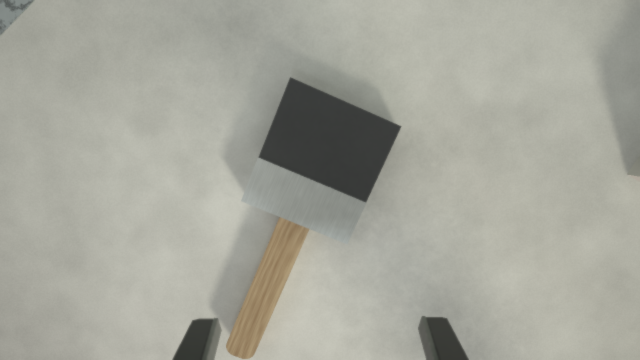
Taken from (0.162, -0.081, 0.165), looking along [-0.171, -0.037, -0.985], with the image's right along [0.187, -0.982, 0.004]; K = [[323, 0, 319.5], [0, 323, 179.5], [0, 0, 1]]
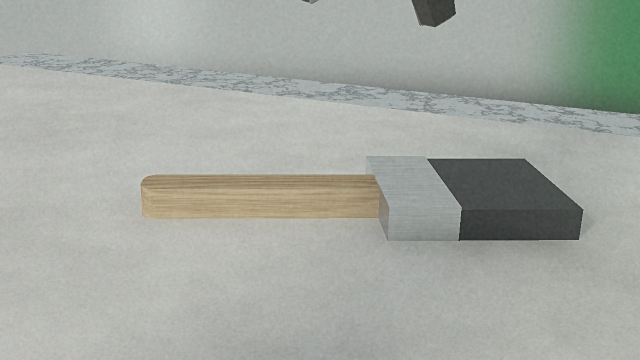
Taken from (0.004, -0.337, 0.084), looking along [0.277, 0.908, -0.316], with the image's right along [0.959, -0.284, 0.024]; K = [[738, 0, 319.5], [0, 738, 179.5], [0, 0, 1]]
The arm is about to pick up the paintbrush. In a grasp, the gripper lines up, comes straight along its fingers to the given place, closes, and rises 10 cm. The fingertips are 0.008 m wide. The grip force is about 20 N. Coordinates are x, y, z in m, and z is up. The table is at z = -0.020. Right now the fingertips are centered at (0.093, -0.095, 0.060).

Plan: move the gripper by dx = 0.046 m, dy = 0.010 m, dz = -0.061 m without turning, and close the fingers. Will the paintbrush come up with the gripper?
No.

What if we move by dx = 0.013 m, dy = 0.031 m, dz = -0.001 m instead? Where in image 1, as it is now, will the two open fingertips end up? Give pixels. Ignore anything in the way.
(139, 272) and (342, 270)

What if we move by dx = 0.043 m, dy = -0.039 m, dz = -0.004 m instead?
(352, 225) and (555, 223)
